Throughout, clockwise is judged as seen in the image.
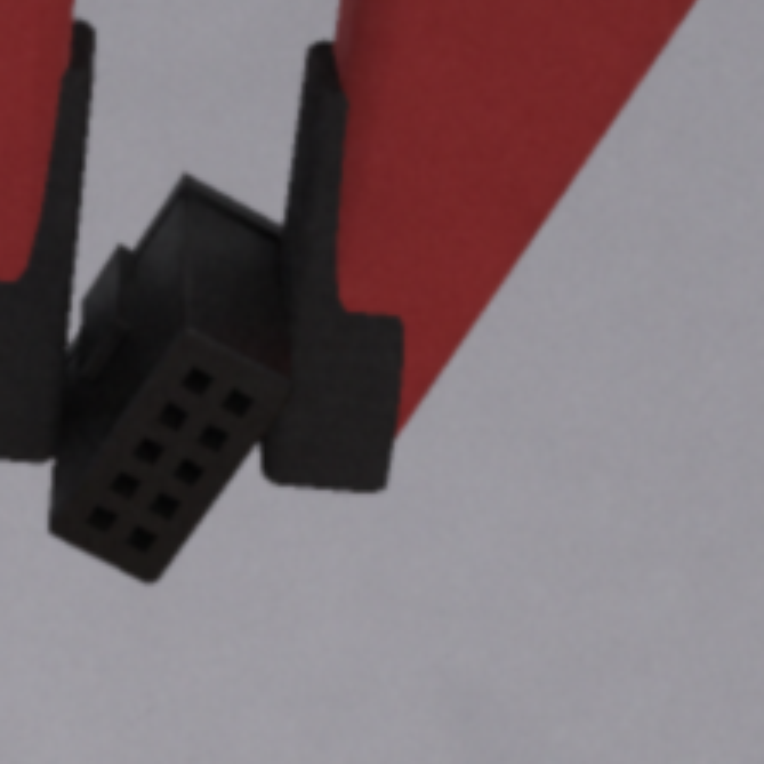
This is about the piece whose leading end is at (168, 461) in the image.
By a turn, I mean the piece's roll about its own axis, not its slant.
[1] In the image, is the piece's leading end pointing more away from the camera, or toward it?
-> toward

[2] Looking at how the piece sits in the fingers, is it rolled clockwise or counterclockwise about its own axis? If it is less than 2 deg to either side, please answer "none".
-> clockwise
